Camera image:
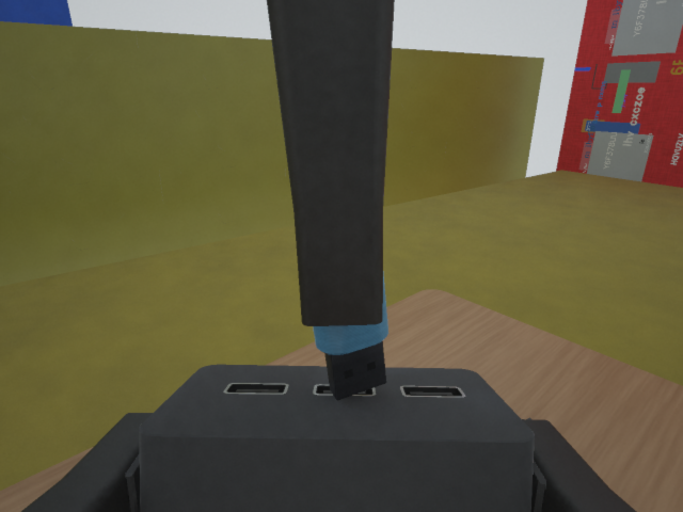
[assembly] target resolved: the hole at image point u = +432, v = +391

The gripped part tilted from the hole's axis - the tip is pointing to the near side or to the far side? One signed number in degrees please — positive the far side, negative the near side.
16.1
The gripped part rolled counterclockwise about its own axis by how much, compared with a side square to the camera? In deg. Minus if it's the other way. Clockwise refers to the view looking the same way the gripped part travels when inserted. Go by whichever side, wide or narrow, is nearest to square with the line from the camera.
20.0
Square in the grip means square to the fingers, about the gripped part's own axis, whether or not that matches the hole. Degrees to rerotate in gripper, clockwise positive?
+21.8°
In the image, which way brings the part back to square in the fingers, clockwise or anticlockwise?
clockwise
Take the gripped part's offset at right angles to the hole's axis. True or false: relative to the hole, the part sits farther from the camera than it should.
False
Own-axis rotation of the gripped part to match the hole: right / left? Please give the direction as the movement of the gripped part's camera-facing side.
left
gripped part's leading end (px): (358, 386)
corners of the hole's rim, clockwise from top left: (402, 386), (456, 387), (463, 396), (405, 395)
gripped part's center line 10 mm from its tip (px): (353, 347)
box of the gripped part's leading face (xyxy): [329, 373, 387, 401]
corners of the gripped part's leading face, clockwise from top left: (329, 390), (378, 373), (387, 383), (337, 401)
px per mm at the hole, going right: 4.5
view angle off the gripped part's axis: 54.1°
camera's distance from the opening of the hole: 10.2 cm
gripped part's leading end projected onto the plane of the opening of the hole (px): (358, 394)
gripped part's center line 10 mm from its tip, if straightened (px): (359, 342)
